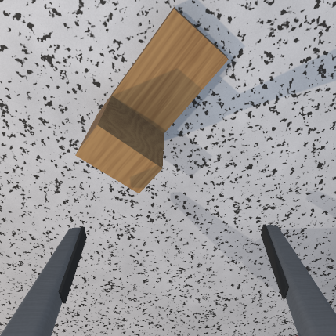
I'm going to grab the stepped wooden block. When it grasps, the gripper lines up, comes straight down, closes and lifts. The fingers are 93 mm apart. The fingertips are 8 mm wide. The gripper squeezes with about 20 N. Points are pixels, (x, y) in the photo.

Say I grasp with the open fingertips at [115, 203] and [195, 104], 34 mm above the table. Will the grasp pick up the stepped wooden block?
Yes.
